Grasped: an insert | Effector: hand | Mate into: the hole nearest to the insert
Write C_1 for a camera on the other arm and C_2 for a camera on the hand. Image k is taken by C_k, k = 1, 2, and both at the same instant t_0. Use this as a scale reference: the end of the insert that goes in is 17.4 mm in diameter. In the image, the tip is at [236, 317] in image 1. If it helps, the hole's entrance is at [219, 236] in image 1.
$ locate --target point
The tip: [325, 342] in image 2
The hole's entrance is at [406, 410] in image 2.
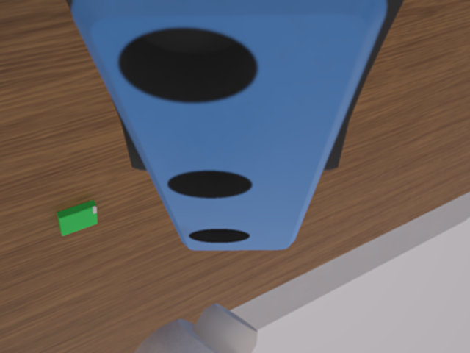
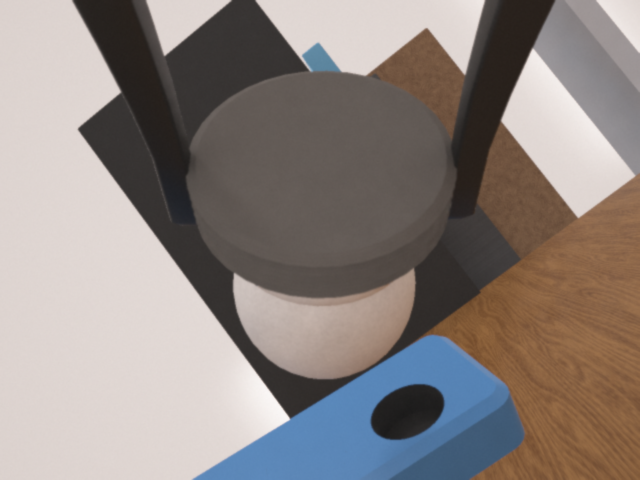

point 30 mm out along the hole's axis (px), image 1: [218, 335]
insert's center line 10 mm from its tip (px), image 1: [216, 348]
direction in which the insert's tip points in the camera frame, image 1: [0.54, -0.83, 0.14]
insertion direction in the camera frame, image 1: [-0.01, -0.94, 0.35]
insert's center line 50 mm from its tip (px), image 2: [322, 205]
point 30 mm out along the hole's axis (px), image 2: [362, 315]
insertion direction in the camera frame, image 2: [0.39, 0.83, 0.39]
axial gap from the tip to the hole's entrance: 26 mm
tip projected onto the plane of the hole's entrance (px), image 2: [365, 420]
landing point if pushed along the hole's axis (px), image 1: [235, 228]

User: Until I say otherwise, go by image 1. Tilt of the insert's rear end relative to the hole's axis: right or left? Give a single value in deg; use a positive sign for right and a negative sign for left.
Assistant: -33

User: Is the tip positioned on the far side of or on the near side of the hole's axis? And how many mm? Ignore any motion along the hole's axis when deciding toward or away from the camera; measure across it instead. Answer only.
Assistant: near side, 10 mm

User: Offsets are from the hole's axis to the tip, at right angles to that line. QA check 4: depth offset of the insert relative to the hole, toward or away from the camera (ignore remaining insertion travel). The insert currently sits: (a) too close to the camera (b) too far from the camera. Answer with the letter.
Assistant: a

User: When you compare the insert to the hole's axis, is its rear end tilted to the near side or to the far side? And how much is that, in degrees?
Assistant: far side, 11°

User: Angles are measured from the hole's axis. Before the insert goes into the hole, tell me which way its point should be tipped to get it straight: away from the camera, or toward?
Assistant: Away

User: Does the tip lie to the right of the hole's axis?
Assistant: yes
